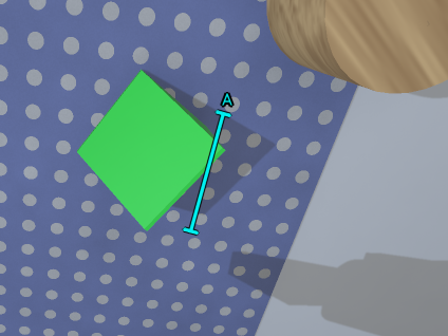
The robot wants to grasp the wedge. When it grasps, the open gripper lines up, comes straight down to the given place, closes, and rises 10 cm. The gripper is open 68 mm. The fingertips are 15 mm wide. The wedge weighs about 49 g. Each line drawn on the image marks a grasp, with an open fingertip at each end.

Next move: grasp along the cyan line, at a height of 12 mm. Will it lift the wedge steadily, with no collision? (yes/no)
no
